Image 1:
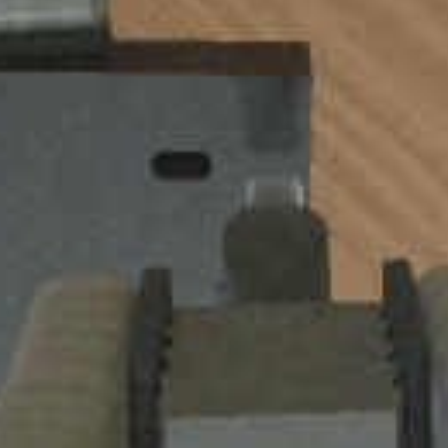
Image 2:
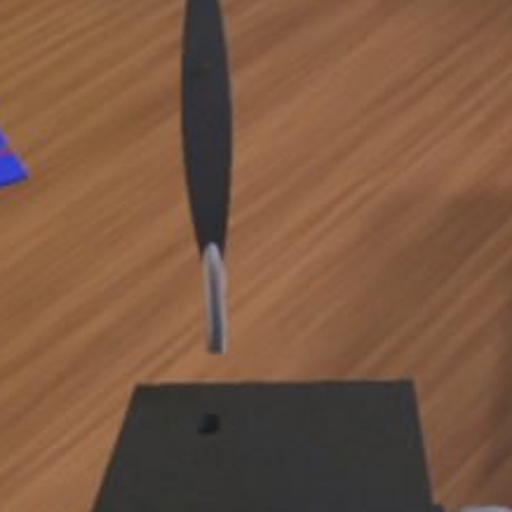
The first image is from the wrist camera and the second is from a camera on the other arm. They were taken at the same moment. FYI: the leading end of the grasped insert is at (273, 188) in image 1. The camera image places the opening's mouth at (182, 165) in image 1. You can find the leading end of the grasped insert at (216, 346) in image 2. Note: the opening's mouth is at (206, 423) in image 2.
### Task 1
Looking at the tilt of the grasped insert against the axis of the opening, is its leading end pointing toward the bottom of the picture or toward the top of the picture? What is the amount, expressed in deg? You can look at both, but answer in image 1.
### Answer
0°
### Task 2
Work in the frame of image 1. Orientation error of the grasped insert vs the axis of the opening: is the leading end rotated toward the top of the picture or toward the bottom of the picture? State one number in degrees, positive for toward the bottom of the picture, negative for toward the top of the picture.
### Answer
0
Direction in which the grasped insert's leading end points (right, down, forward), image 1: [-0.02, -0.12, 0.99]
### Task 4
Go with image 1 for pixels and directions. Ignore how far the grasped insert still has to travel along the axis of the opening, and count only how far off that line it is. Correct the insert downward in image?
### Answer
No
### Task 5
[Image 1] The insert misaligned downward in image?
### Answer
Yes
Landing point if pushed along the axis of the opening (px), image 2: (217, 393)
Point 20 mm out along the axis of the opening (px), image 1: (173, 226)
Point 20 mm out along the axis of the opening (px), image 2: (198, 228)
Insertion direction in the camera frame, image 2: [0.02, 0.97, 0.25]
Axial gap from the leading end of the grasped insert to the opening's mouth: 5 mm
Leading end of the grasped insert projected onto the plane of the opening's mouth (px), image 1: (273, 173)
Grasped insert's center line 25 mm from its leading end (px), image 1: (276, 271)
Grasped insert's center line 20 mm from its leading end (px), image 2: (208, 156)
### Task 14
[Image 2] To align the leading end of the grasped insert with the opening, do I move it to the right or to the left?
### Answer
Left
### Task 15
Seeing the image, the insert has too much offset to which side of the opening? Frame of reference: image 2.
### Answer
The right
